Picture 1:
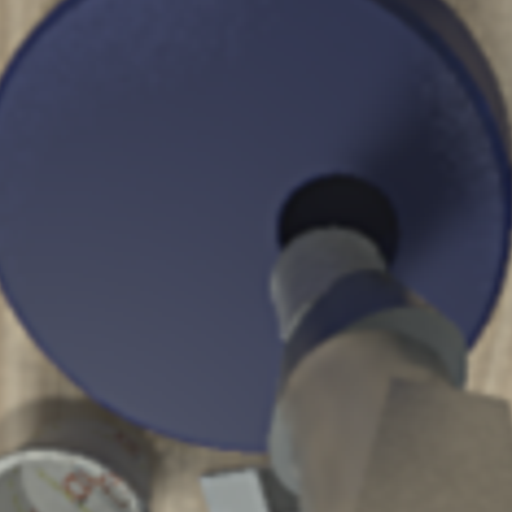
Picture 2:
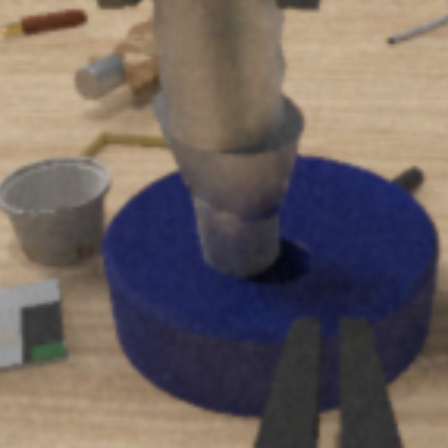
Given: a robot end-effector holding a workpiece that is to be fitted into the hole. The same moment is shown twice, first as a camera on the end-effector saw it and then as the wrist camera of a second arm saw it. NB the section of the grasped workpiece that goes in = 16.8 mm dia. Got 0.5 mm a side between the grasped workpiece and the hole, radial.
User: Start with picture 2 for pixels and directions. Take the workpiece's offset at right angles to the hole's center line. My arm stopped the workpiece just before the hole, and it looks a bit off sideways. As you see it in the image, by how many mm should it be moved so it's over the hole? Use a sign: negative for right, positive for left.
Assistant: -6.5 mm
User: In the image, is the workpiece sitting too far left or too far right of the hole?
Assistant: Left
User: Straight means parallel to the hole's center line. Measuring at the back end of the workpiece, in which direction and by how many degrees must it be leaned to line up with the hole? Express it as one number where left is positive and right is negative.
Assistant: -3°
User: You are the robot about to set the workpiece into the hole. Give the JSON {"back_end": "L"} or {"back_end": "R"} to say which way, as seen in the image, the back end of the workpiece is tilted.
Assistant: {"back_end": "L"}
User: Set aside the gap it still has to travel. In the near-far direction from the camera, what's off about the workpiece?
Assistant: It's too far from the camera.
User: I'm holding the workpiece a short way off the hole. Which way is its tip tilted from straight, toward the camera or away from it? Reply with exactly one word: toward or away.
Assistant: away
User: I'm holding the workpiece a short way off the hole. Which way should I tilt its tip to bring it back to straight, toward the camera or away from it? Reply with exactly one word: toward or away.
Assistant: toward
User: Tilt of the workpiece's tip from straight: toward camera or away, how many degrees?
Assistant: Away, 14°
